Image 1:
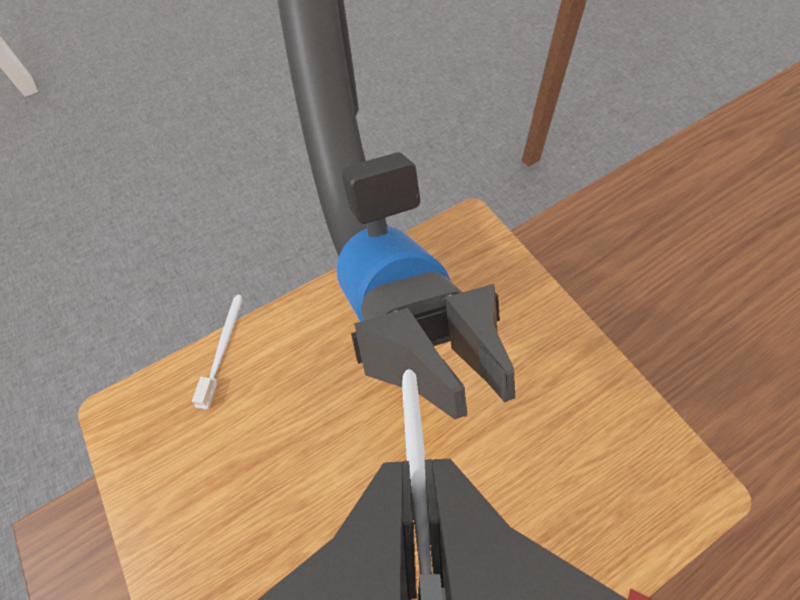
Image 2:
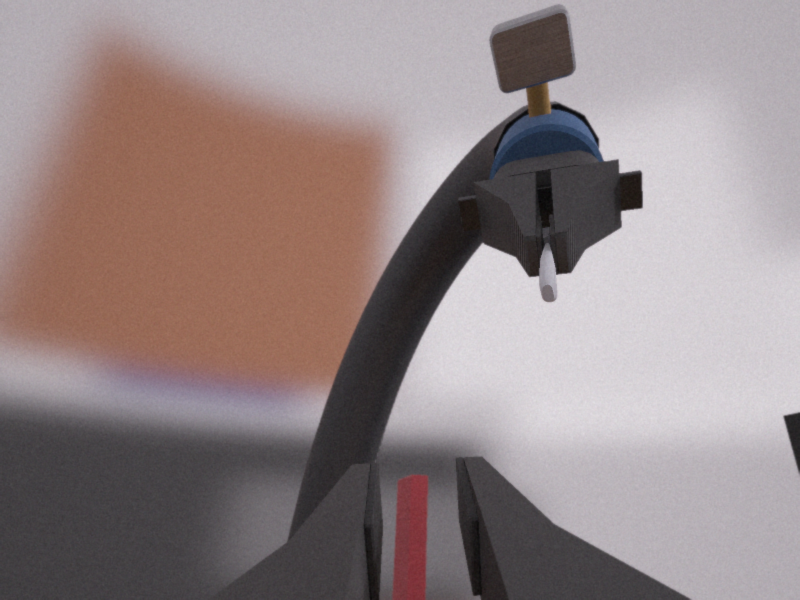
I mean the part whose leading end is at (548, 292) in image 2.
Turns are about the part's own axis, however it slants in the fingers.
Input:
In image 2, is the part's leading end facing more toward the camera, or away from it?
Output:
Toward
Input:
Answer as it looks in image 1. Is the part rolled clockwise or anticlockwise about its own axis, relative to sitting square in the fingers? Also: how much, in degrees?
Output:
Clockwise, 6 degrees
